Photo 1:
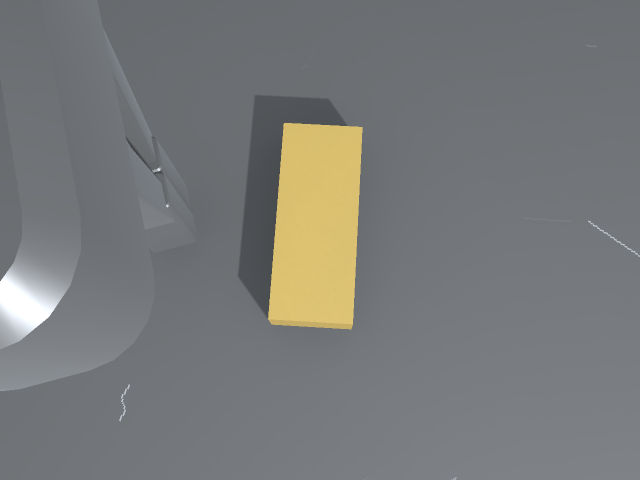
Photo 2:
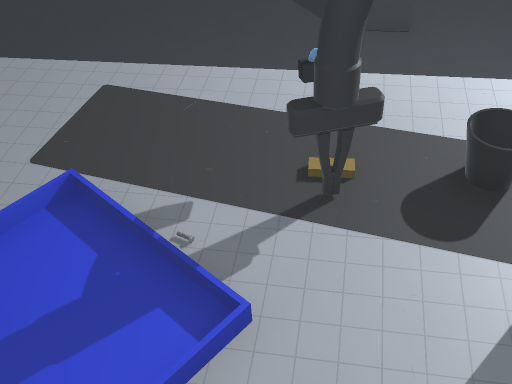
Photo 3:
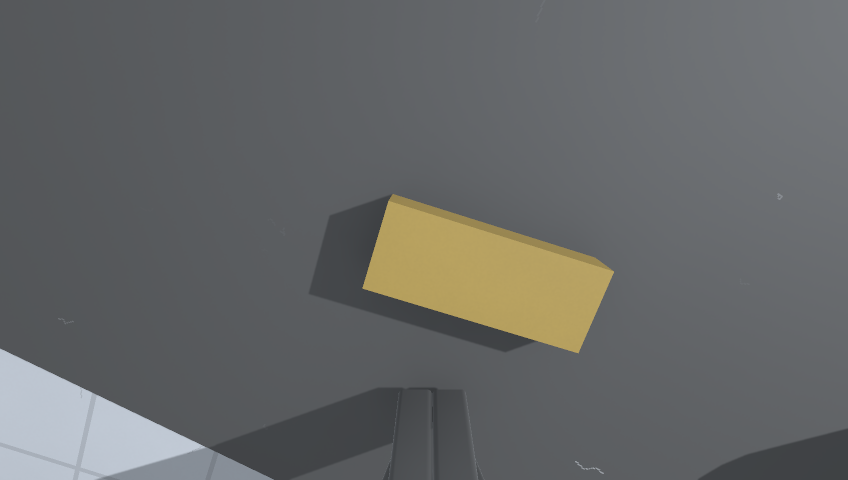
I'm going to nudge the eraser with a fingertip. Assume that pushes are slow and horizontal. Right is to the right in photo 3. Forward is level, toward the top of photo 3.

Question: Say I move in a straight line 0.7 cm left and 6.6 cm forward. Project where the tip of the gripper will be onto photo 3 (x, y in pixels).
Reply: (406, 183)

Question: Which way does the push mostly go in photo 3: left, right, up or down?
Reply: up

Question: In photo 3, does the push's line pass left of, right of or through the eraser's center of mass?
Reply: Left of it

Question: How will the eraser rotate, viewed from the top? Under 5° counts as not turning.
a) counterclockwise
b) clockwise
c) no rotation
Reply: b
